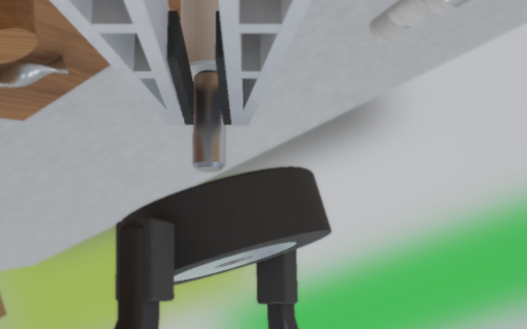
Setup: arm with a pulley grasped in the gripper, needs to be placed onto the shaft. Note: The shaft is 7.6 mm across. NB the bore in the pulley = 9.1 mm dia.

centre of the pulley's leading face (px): (215, 201)
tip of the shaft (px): (209, 169)
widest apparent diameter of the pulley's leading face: 206 px
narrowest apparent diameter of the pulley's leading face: 39 px
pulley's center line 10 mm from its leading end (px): (227, 244)
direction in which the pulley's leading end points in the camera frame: [-0.29, -0.95, 0.11]
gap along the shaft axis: 8 mm
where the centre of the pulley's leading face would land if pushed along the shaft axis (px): (215, 168)
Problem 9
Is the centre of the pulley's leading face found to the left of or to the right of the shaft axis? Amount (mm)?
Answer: right, 1 mm
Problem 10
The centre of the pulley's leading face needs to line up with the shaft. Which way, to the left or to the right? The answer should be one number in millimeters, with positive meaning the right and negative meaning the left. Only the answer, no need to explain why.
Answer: -1
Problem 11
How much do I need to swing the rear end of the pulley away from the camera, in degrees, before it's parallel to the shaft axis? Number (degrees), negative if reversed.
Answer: 1
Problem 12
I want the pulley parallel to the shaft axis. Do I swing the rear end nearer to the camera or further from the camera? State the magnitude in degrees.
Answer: further, 1°
